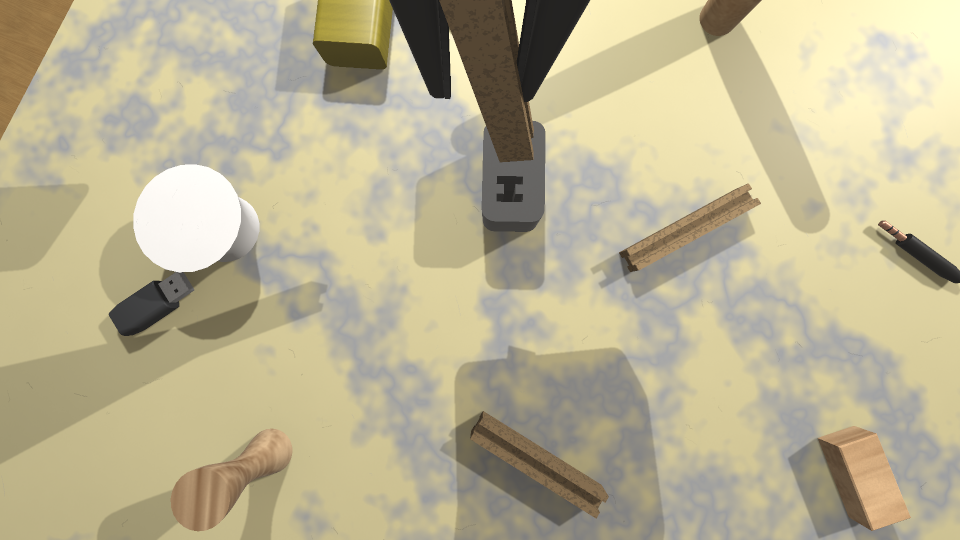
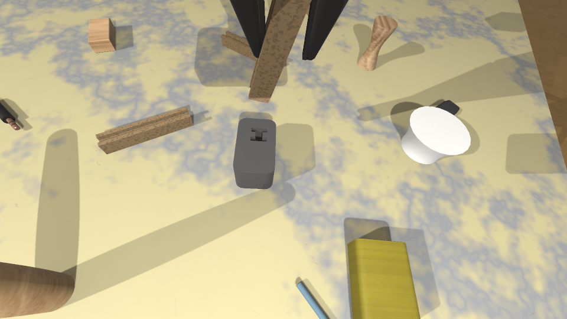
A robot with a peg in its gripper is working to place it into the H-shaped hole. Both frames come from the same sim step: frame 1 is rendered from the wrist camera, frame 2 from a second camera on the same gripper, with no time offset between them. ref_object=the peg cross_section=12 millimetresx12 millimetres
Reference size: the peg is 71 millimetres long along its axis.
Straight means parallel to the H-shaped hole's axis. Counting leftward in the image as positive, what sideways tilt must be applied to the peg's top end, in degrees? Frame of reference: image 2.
11°
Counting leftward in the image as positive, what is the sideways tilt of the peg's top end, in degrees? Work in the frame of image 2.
-11°
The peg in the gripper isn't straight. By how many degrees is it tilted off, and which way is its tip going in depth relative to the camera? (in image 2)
8°, tip away from the camera
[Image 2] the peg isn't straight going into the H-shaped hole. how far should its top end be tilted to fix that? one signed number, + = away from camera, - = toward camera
+8°
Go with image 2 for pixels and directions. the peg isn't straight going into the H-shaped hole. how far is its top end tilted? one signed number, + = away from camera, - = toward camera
-8°
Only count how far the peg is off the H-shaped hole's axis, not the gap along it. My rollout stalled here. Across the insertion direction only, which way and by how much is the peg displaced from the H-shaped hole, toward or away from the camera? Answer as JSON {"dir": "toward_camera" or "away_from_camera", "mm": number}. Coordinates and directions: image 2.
{"dir": "toward_camera", "mm": 2.8}
